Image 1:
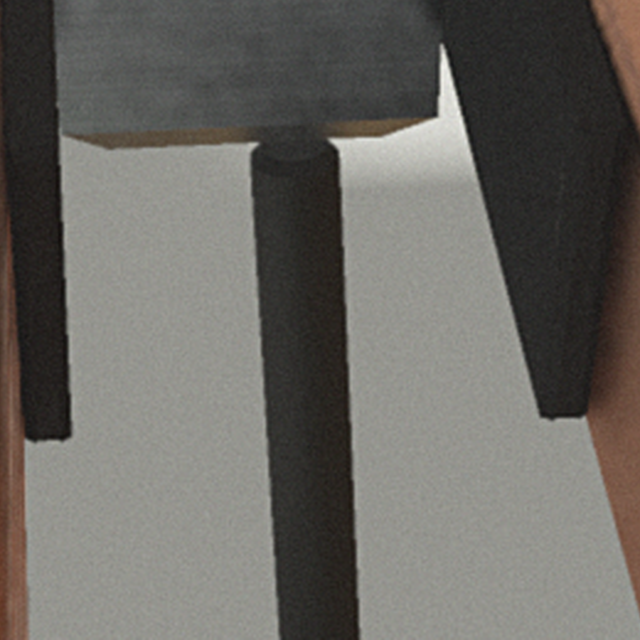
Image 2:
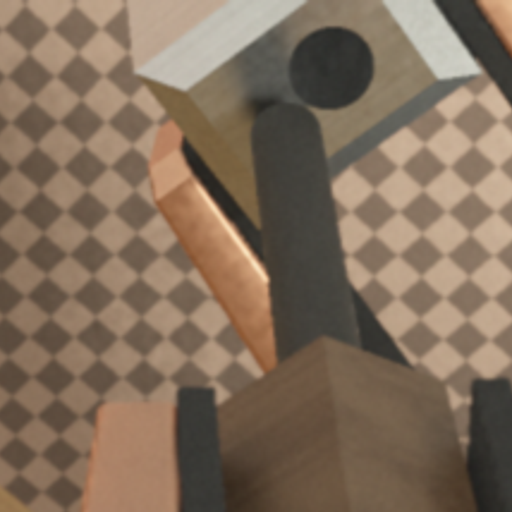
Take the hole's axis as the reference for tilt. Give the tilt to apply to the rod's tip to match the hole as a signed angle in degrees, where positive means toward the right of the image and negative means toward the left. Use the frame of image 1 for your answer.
+3°
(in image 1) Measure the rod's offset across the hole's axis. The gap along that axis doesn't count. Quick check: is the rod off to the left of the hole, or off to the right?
It's off to the right.
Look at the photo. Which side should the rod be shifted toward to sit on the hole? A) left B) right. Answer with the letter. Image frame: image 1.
A
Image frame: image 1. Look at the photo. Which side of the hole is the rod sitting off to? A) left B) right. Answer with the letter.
B
